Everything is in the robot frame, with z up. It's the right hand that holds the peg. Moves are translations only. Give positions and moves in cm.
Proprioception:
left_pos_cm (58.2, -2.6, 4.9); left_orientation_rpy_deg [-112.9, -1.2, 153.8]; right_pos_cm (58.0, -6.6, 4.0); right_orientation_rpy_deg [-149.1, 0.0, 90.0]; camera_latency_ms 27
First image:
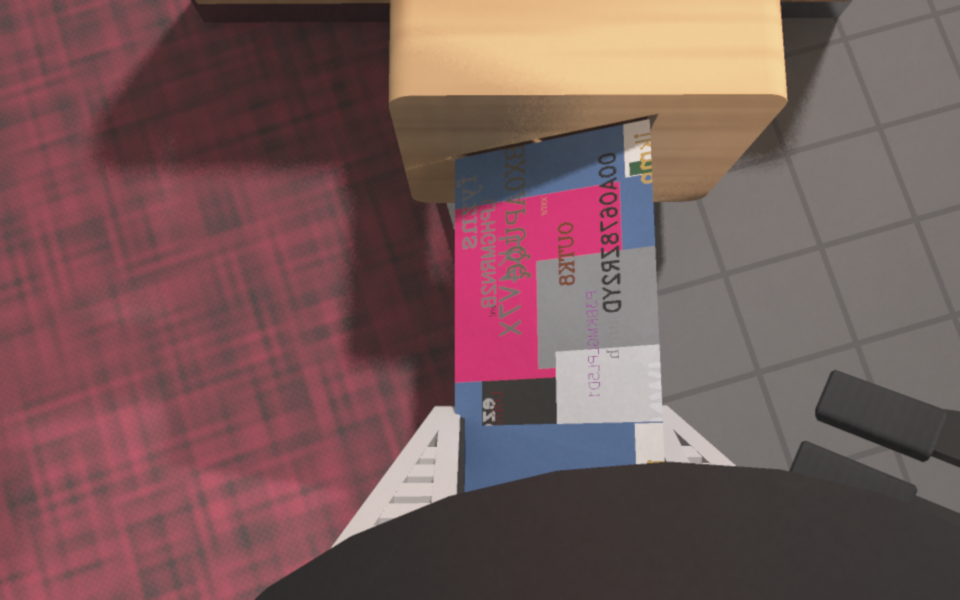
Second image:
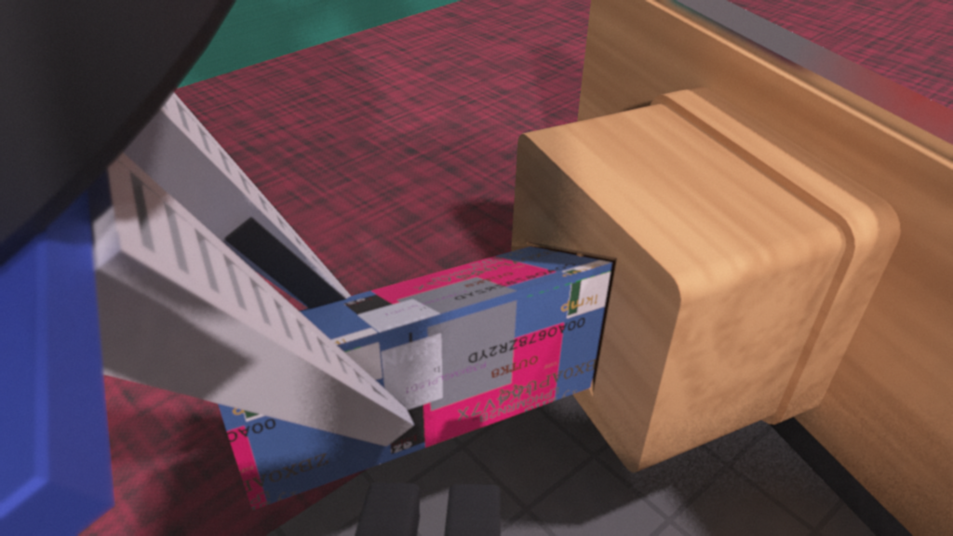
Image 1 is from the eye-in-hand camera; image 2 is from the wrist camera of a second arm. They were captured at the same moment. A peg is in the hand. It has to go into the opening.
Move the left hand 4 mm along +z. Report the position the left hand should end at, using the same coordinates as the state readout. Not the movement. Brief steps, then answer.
Now at (58.2, -2.6, 4.9)
Move by (0.0, 0.0, 0.4)
x: 58.2 + 0.0 = 58.2
y: -2.6 + 0.0 = -2.6
z: 4.9 + 0.4 = 5.3
So: (58.2, -2.6, 5.3)
